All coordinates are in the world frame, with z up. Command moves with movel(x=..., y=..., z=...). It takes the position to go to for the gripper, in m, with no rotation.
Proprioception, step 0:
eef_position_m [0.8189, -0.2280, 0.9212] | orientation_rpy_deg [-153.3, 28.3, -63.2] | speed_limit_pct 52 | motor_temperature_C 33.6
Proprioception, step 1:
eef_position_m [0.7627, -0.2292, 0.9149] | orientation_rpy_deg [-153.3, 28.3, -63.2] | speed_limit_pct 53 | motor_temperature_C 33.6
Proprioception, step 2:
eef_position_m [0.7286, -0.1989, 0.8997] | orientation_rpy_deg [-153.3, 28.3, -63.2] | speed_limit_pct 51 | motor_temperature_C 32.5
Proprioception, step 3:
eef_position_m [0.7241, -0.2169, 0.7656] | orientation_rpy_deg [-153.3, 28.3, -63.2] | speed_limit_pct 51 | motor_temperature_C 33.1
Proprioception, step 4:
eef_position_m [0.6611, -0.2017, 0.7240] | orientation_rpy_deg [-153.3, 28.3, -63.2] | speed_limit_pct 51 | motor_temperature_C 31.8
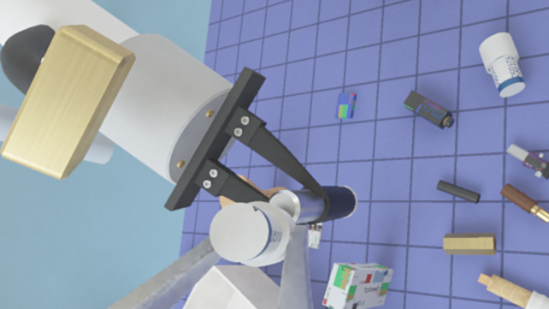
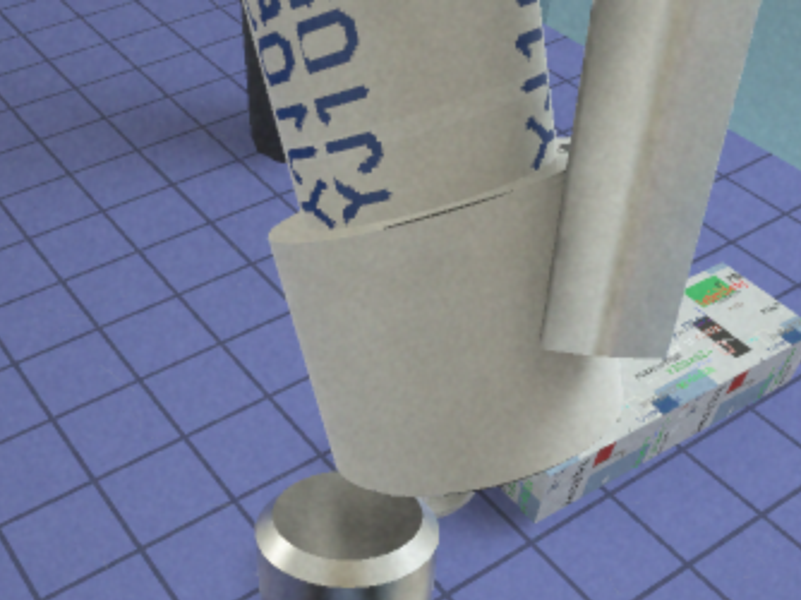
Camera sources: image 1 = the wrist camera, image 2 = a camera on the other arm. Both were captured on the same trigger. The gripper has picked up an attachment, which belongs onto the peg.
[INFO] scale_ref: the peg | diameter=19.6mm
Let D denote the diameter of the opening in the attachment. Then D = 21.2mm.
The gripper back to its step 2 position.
movel(x=0.7286, y=-0.1989, z=0.8997)
